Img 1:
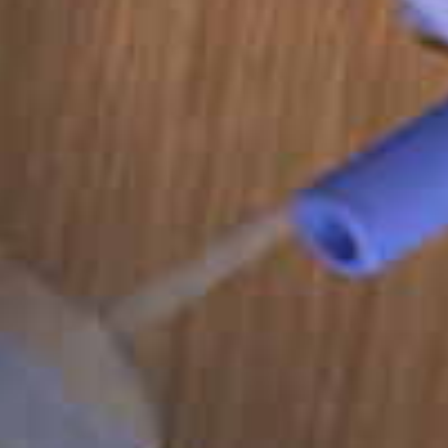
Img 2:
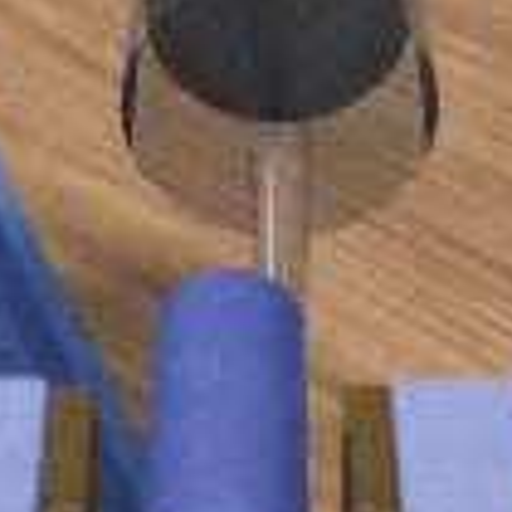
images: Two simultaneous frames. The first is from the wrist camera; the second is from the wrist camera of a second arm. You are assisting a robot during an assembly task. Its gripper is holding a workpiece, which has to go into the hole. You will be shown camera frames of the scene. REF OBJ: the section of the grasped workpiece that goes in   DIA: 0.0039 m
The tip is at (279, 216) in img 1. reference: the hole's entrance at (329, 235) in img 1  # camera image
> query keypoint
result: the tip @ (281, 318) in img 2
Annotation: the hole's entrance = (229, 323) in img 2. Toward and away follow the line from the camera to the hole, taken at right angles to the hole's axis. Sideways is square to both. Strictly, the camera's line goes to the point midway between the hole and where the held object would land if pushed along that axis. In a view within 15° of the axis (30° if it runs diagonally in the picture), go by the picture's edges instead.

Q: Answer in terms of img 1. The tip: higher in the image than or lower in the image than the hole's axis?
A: higher
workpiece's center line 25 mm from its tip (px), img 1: (37, 369)
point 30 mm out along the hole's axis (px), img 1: (38, 419)
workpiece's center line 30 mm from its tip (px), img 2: (278, 45)
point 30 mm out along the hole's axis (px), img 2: (234, 44)
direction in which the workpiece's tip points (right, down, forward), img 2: [-0.01, 0.49, -0.87]
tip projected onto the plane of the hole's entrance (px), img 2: (281, 347)
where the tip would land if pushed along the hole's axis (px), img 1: (305, 200)
